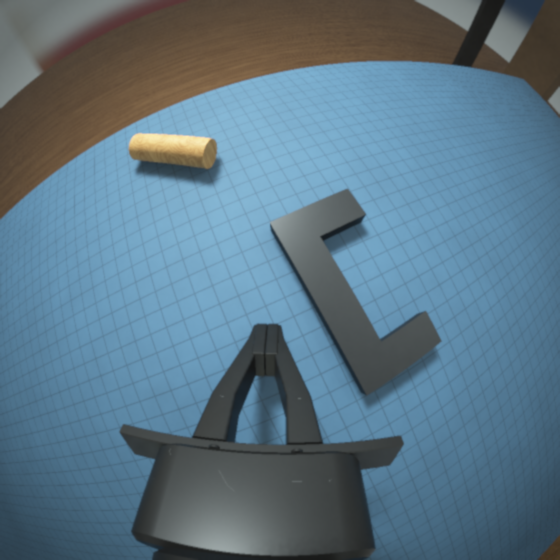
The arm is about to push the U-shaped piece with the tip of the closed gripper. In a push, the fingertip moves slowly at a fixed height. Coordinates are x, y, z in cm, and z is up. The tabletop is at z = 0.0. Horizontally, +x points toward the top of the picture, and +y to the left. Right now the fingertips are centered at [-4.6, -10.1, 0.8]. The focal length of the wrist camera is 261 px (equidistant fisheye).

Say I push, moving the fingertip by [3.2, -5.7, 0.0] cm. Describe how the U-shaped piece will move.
It slides along with almost no turn.

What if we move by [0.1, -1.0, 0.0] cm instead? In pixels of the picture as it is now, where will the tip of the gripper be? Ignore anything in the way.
[281, 333]

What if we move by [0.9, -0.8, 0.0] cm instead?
[279, 323]
